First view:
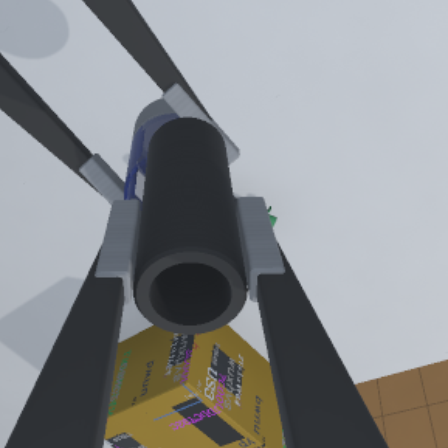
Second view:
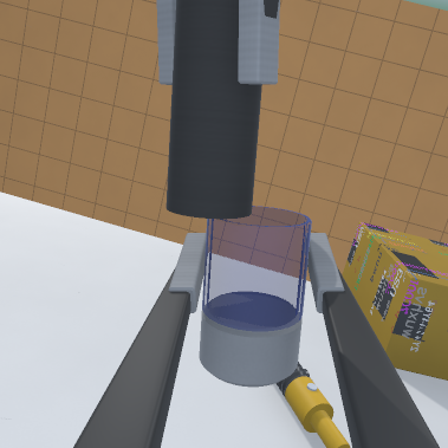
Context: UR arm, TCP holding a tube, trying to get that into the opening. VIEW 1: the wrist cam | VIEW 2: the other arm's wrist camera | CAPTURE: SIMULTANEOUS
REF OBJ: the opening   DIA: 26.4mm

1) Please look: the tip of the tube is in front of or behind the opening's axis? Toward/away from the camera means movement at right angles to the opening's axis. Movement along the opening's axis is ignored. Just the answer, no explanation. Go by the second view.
in front
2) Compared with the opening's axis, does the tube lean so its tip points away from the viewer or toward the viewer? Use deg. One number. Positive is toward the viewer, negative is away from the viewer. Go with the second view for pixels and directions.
0
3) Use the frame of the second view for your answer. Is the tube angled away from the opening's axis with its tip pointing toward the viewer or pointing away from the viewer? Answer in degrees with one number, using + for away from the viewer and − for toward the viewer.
0
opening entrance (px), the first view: (172, 195)
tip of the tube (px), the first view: (187, 152)
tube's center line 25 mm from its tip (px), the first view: (188, 201)
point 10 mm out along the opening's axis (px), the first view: (172, 214)
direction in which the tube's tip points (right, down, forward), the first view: [0.00, -0.48, 0.88]
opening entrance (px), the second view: (259, 215)
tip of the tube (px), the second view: (209, 209)
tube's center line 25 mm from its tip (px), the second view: (215, 110)
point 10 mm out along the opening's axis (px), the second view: (262, 179)
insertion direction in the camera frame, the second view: [-0.08, 0.98, 0.17]
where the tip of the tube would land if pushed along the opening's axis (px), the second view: (208, 217)
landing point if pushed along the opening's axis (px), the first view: (187, 149)
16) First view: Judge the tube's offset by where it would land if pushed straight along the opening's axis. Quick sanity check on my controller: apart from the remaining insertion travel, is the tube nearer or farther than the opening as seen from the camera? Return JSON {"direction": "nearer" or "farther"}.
{"direction": "nearer"}
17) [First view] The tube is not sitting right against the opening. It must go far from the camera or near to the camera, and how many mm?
Far from the camera, by 15.2 mm.
